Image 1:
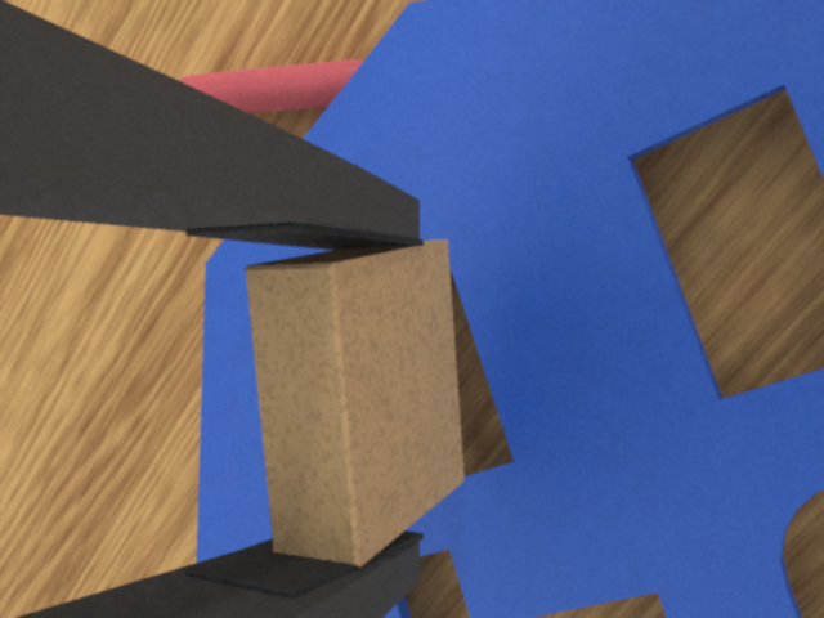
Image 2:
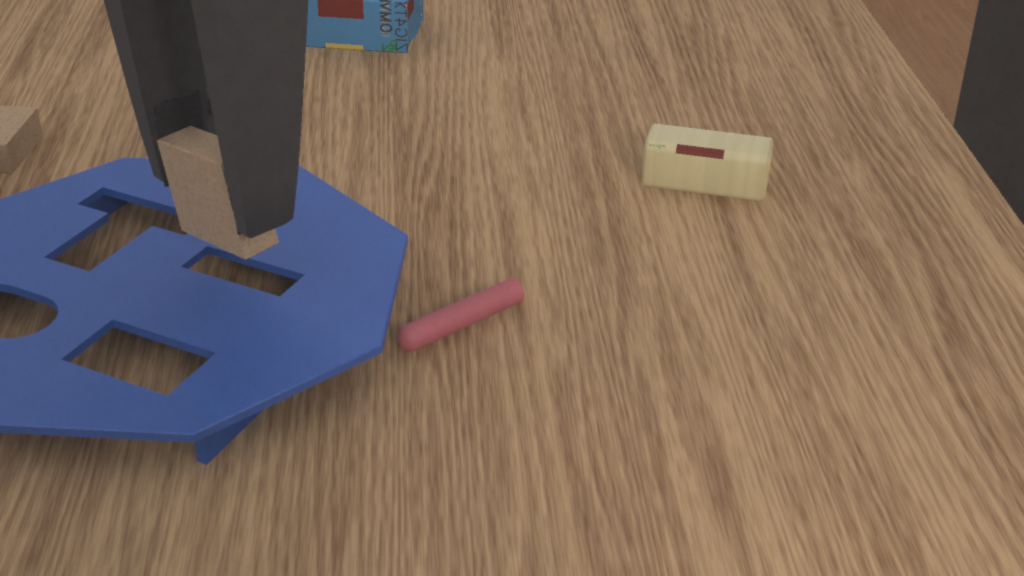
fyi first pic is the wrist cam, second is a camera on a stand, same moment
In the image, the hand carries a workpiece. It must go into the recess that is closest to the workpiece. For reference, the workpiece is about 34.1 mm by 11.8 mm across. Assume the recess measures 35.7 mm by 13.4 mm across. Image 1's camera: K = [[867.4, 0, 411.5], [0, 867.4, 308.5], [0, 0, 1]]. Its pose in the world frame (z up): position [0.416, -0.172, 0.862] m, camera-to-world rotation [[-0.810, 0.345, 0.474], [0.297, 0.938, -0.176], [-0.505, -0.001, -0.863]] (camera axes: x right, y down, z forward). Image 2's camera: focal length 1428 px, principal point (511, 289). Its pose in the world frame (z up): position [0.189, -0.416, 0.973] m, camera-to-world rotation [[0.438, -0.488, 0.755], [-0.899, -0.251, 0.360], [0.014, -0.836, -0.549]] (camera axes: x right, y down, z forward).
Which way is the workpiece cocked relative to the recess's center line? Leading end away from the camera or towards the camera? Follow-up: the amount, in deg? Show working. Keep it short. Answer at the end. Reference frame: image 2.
Leading end at (229, 237)
30 mm back along its center line: (205, 144)
If it were straight, that would be at (219, 146)
The difference has a component of 5.1 px away from the camera
At about 1.62 px/mm, that's 5.1 / 1.62 = 3.1 mm
Its rear end leans asin(3.1 / 30) = 6° that way, so its leading end points towards the camera
So: 6° towards
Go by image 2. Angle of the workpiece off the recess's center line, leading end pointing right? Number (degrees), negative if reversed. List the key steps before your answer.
Leading end at (229, 237)
30 mm back along its center line: (205, 144)
If it were straight, that would be at (219, 146)
The difference has a component of 14.0 px left
At about 3.61 px/mm, that's 14.0 / 3.61 = 3.9 mm
Its rear end leans asin(3.9 / 30) = 7° that way, so its leading end points right
So: 7
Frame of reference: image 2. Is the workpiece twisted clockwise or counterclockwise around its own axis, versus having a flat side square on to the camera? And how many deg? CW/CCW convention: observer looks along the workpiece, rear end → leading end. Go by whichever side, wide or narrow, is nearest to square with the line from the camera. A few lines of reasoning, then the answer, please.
Across its leading end, its midline runs from (214, 245) to (244, 230)
Square to the camera, that would run from (211, 242) to (247, 233)
So it's rolled about 27° counterclockwise
So: 27° counterclockwise
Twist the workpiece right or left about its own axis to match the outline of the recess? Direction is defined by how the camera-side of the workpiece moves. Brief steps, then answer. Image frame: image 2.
Across its leading end, its midline runs from (214, 245) to (244, 230)
Matched to the recess, that would run from (218, 246) to (240, 229)
So it's rolled about 20° left
So: right
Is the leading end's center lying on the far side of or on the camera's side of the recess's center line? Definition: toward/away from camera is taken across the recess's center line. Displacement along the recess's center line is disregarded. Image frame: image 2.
camera's side
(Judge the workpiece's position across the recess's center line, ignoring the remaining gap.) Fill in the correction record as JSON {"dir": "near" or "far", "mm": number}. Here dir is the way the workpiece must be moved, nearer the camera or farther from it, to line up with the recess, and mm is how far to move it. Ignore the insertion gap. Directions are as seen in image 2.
{"dir": "far", "mm": 3.1}
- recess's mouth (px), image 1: (441, 363)
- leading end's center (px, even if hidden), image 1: (419, 360)
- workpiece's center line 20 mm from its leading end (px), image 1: (346, 395)
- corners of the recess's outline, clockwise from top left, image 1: (375, 273), (442, 242), (514, 461), (440, 484)
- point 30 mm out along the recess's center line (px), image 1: (329, 375)
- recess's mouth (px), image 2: (242, 270)
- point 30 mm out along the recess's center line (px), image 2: (233, 183)
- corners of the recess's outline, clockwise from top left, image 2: (180, 266), (207, 246), (305, 274), (279, 296)
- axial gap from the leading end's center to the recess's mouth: 13.7 mm
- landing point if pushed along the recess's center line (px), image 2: (234, 276)
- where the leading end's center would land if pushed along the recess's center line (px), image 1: (463, 356)
